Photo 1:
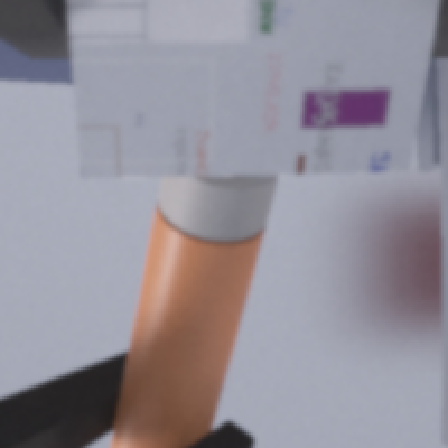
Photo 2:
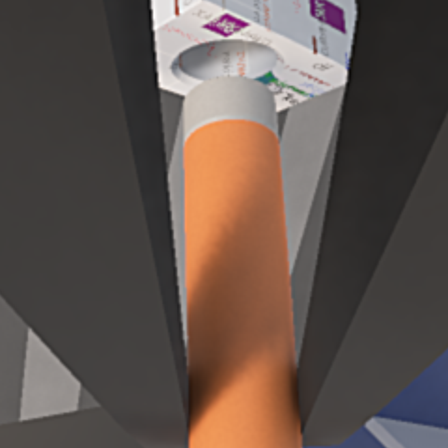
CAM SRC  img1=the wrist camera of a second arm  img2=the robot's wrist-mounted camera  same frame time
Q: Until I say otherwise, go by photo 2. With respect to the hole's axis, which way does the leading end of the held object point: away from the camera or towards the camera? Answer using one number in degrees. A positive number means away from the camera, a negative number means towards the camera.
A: 14
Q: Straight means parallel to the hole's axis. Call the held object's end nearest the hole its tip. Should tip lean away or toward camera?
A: toward
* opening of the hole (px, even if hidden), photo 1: (229, 108)
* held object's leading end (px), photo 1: (225, 151)
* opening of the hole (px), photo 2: (227, 66)
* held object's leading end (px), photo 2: (229, 101)
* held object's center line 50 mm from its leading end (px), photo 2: (240, 333)
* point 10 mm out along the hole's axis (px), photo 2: (229, 110)
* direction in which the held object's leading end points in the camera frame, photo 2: [-0.04, -0.94, 0.33]
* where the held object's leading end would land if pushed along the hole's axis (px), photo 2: (227, 65)
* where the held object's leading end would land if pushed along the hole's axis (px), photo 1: (226, 110)
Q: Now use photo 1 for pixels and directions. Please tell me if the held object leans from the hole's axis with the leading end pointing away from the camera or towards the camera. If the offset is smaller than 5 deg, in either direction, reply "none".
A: away
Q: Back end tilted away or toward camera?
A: toward
